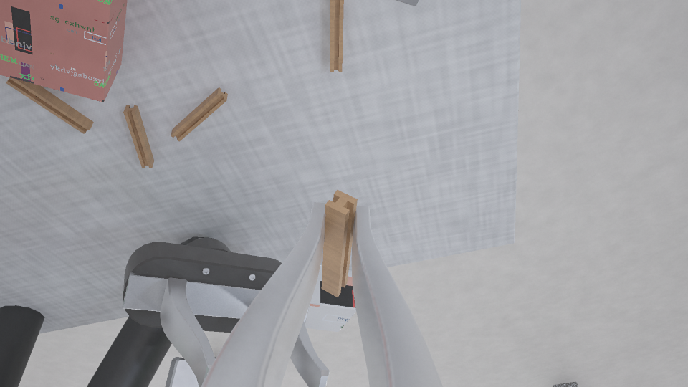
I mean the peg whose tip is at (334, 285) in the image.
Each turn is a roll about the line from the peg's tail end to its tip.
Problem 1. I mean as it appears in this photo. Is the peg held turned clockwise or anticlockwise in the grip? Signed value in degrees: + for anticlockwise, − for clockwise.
-27
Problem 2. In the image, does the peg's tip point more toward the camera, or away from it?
away
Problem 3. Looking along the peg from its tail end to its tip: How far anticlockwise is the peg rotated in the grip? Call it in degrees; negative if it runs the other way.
-27
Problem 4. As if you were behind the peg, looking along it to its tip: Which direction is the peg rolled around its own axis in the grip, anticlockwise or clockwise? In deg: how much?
clockwise, 27°
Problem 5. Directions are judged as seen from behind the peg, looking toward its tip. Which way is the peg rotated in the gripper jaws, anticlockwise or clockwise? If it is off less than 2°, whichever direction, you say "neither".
clockwise
